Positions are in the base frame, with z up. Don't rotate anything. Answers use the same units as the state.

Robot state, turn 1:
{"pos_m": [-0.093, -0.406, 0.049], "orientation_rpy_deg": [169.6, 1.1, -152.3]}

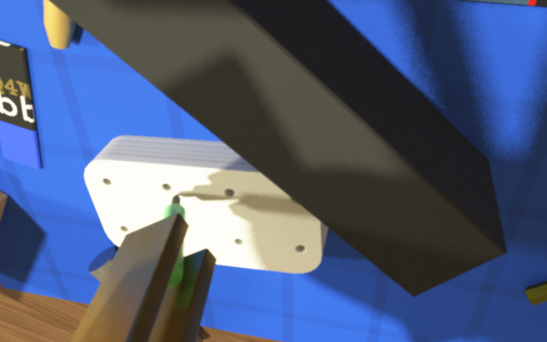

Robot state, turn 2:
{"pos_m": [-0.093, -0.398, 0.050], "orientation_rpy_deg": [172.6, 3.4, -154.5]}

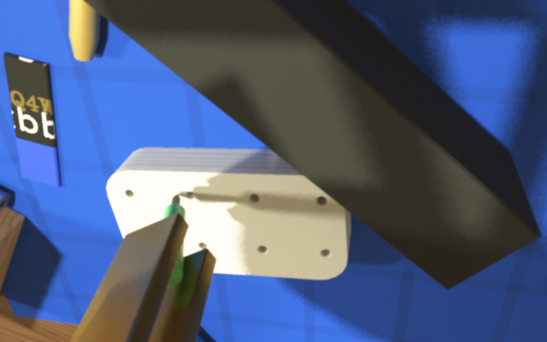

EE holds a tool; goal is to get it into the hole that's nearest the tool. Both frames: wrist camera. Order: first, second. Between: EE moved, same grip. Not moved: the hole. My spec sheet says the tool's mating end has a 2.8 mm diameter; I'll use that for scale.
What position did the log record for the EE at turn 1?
[-0.093, -0.406, 0.049]

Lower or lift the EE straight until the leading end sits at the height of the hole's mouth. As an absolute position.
[-0.093, -0.398, 0.050]
